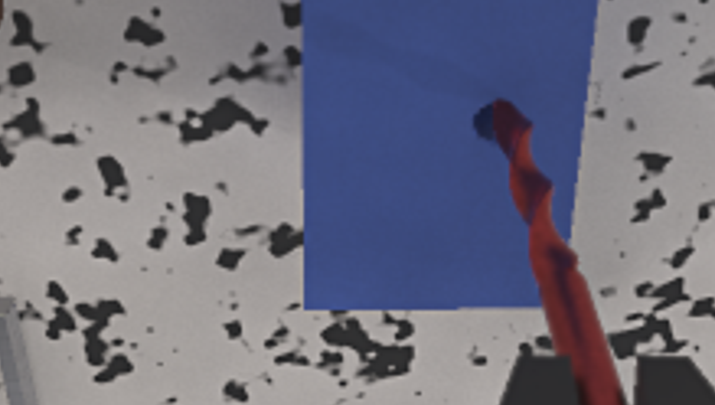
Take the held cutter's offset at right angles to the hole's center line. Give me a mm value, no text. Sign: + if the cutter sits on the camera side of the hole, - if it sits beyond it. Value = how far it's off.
2.8

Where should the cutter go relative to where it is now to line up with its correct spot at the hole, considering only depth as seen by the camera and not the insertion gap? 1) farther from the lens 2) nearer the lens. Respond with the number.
1

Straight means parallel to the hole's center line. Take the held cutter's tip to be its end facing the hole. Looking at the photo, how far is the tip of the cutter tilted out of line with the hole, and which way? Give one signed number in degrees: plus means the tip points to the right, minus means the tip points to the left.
-2°

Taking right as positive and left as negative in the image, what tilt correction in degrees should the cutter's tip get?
2°

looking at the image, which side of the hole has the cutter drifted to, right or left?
right
